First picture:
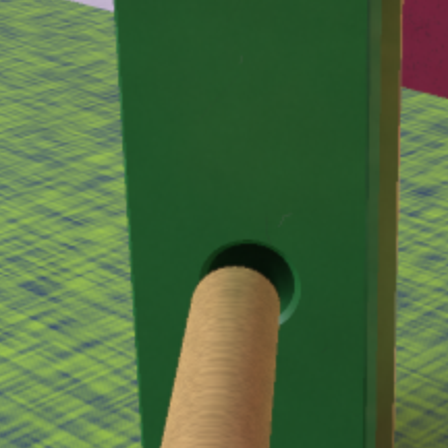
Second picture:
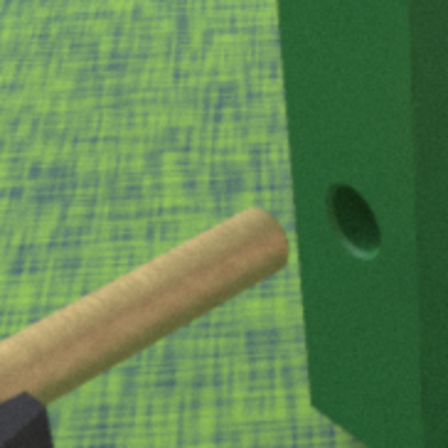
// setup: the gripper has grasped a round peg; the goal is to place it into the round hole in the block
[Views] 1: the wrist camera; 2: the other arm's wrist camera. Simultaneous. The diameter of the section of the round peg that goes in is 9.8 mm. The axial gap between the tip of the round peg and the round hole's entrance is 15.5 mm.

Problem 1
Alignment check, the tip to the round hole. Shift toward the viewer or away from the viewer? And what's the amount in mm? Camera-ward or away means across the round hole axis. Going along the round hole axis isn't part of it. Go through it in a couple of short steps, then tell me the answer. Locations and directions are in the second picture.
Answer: The second picture: tip at (269, 236), round hole at (352, 221)
The first picture: tip at (236, 303), round hole at (249, 286)
Let g be the gap along the axis, d the offset away from the second picture's camera, and s the offset downward in the second picture
s ≈ -3.6 mm
In the second picture it looks 11.3 mm out along the axis: 0.85 g + 0.52 d = 11.3
In the first picture it looks -0.9 mm across the axis (right is positive): -0.56 d + 0.83 s = -0.9
Solving: g = 15.6 mm, d = -3.7 mm
So: away, 3.7 mm
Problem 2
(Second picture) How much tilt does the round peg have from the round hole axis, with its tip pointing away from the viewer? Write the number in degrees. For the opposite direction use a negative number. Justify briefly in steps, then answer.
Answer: If it were straight, the round peg would be seen about 61° from end-on
It's seen about 58° from end-on
Its rear end leans 61 - 58 = 3° toward the viewer, so its tip points away from the viewer
So: +3
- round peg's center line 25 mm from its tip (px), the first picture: (220, 413)
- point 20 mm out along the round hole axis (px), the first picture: (228, 363)
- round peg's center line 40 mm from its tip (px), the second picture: (31, 369)
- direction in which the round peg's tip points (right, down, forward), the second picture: [0.67, -0.42, 0.62]
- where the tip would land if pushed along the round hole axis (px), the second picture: (352, 193)
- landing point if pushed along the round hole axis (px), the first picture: (252, 248)
